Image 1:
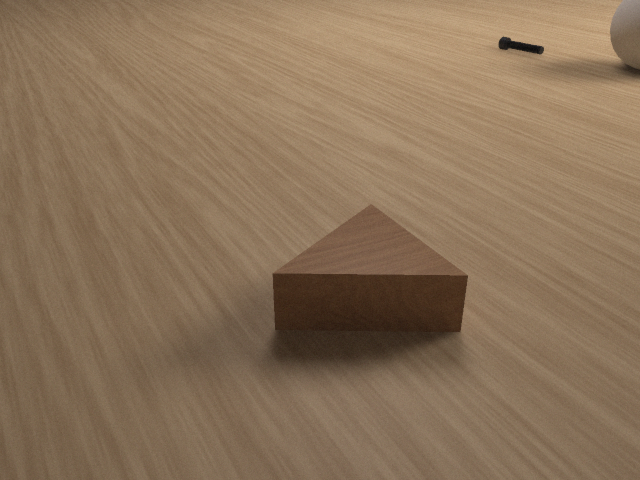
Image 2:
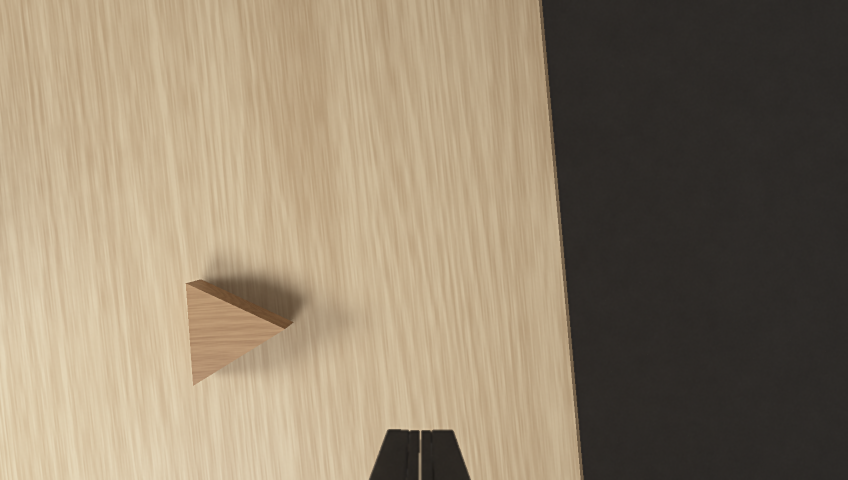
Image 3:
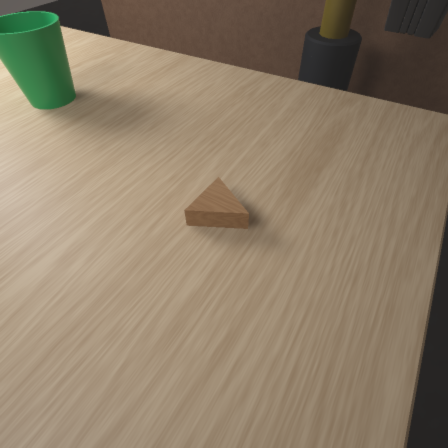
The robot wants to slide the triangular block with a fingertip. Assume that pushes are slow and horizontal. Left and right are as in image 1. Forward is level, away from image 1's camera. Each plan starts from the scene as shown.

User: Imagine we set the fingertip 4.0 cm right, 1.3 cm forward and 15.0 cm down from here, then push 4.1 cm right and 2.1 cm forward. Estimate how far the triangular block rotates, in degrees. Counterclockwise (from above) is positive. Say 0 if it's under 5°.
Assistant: 0

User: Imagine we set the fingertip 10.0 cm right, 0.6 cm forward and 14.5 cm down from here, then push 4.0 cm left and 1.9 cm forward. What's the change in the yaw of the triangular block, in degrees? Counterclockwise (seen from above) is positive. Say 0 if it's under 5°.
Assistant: -19

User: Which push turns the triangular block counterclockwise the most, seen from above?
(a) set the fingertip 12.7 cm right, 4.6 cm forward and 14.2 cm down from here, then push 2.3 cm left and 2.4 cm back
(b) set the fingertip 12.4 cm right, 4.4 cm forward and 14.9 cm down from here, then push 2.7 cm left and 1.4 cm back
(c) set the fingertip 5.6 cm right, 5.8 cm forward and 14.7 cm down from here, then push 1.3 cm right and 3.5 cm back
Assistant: (c)
